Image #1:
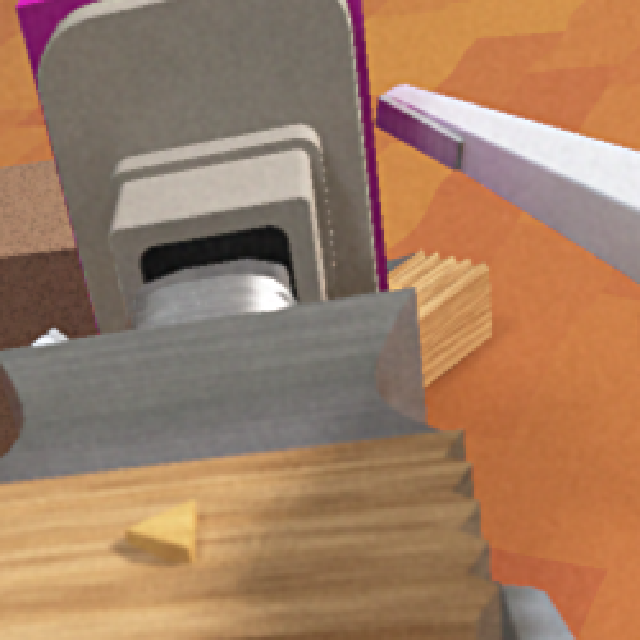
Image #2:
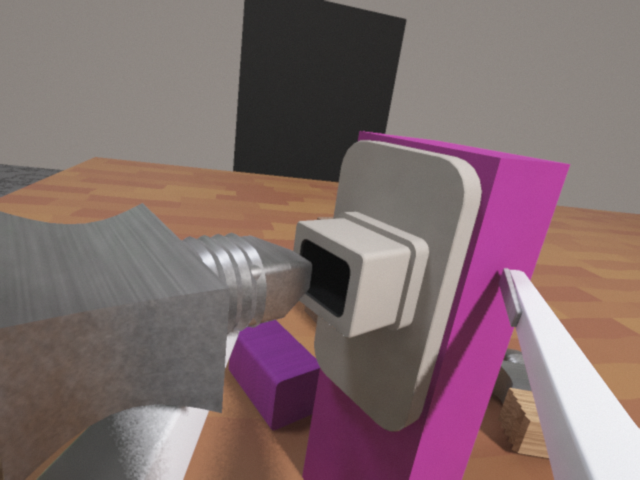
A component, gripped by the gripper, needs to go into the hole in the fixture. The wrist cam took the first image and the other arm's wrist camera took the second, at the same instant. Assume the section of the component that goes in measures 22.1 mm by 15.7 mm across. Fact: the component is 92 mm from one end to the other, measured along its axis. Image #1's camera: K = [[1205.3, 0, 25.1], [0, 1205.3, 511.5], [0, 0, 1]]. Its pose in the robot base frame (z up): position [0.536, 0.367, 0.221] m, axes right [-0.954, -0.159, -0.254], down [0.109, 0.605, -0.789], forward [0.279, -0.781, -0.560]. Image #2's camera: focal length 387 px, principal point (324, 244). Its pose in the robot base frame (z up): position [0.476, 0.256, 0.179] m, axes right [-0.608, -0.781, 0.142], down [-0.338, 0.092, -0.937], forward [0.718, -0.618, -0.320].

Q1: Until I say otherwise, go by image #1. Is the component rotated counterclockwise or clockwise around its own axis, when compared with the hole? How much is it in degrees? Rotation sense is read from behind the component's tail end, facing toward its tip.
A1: 0.0°
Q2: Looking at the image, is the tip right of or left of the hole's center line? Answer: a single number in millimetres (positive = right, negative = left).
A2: +0.1
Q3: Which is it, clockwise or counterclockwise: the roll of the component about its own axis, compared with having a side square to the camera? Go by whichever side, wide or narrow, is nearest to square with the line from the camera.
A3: counterclockwise
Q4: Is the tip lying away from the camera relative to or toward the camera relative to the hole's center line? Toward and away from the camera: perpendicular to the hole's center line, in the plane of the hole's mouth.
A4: toward
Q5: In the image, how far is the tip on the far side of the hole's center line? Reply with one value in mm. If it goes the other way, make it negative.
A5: -4.4
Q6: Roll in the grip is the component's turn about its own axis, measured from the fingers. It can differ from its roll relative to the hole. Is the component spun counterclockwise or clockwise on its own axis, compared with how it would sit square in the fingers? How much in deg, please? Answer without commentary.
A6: counterclockwise, 13.0°
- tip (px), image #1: (219, 288)
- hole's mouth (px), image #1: (219, 285)
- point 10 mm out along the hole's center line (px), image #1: (216, 314)
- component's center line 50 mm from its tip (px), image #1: (206, 478)
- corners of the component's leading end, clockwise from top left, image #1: (177, 270), (253, 257), (261, 305), (187, 317)
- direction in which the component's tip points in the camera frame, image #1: [0.16, -0.61, 0.78]
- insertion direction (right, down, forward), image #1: [0.16, -0.60, 0.78]
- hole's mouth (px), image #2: (321, 276)
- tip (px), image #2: (298, 269)
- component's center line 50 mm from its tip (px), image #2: (93, 303)
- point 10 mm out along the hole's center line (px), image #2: (293, 281)
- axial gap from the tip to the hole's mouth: 9.6 mm
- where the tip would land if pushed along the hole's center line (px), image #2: (325, 265)
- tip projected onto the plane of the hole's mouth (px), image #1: (221, 260)
